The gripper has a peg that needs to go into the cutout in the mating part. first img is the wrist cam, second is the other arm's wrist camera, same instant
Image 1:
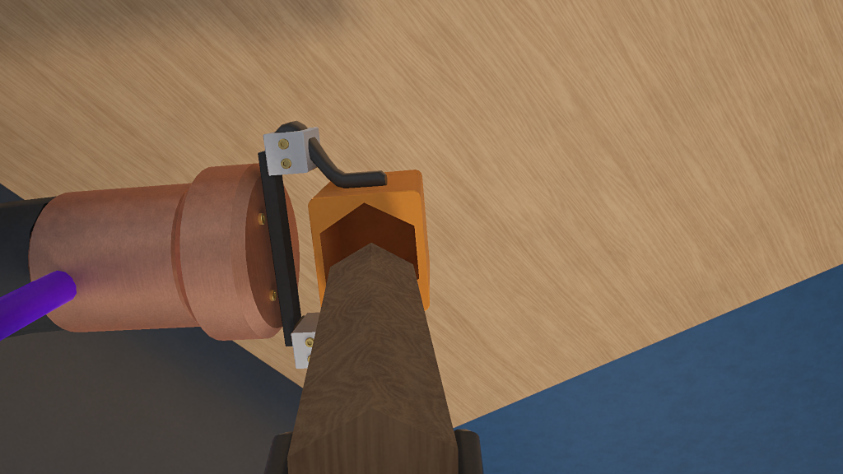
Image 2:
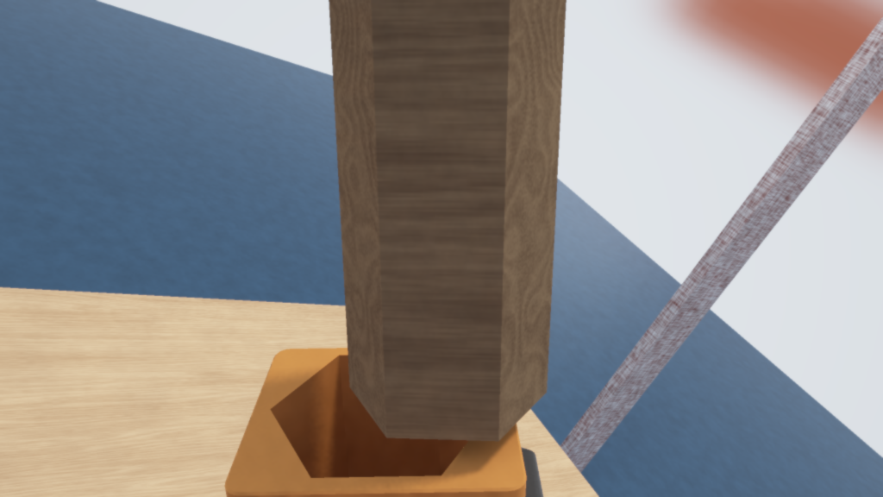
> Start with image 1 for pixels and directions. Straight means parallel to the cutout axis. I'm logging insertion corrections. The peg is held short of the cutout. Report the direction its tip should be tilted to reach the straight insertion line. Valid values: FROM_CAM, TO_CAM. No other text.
TO_CAM
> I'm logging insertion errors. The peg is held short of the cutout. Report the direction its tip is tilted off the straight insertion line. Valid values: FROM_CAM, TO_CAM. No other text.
FROM_CAM
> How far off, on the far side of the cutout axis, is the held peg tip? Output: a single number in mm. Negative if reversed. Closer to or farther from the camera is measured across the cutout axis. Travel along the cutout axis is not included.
11.7
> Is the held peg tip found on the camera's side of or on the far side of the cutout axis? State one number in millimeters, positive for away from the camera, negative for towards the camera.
11.7
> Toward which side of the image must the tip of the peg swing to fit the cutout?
Right
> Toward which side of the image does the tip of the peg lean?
Left
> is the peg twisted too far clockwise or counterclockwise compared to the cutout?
clockwise
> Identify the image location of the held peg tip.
(372, 288)
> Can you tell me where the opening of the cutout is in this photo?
(369, 256)
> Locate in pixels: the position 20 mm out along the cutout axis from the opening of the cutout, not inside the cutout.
(365, 269)
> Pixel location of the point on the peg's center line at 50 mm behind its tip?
(373, 334)
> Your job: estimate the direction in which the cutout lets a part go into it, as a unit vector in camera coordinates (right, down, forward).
[0.01, -0.23, 0.97]
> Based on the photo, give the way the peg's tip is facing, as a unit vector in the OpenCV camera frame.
[-0.08, -0.22, 0.97]
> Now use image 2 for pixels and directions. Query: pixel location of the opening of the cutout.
(383, 407)
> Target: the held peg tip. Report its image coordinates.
(447, 389)
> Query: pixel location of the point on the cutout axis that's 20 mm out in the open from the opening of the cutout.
(378, 318)
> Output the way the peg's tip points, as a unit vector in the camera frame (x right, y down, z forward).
[0.01, 0.95, 0.31]
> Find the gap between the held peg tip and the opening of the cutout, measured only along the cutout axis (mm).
3.9 mm
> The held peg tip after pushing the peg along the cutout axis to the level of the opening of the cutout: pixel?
(447, 405)
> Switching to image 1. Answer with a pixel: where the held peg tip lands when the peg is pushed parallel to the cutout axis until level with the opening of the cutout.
(373, 285)
